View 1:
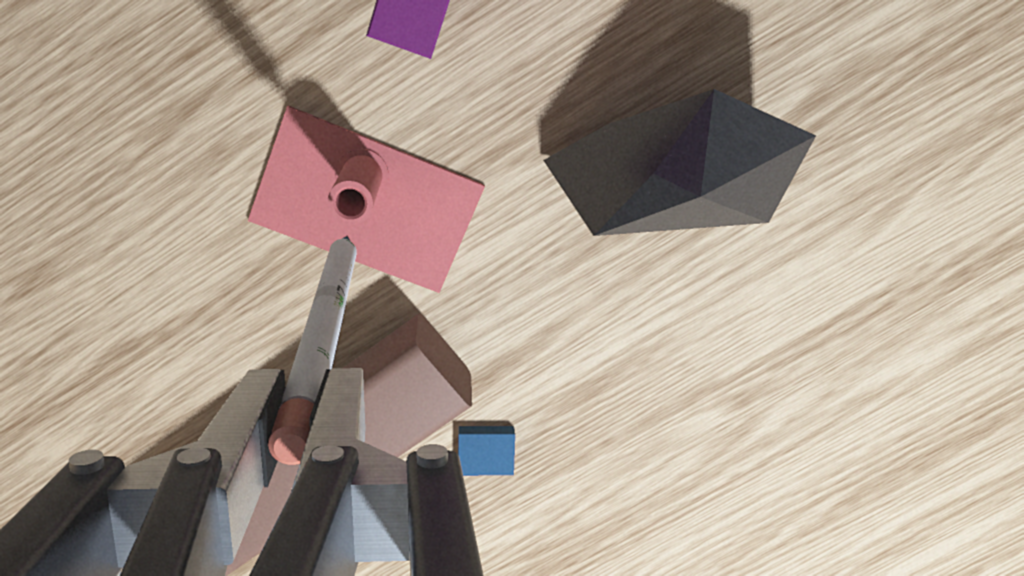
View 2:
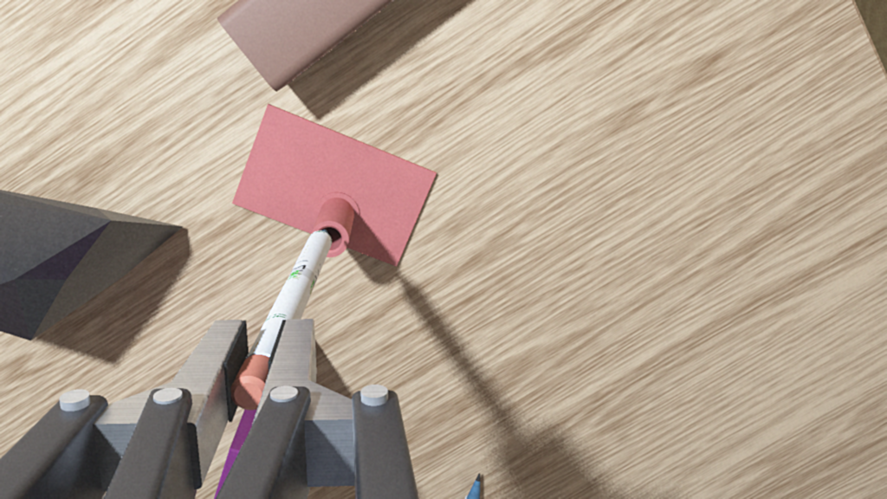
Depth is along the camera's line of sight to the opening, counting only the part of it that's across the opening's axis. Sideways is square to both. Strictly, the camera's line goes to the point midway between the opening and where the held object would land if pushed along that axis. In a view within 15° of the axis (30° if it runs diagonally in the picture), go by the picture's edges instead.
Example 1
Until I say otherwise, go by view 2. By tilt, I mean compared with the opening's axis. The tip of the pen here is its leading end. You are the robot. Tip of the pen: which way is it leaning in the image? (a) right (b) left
a

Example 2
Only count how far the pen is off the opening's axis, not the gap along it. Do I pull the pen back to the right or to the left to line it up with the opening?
right

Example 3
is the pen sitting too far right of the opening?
no

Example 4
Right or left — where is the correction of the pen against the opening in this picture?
Right

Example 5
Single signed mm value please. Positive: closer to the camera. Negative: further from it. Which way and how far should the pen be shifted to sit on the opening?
-6.3

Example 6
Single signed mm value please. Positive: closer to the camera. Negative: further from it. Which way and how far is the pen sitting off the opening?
6.3

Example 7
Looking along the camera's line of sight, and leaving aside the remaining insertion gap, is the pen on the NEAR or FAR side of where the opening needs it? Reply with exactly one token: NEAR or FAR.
NEAR
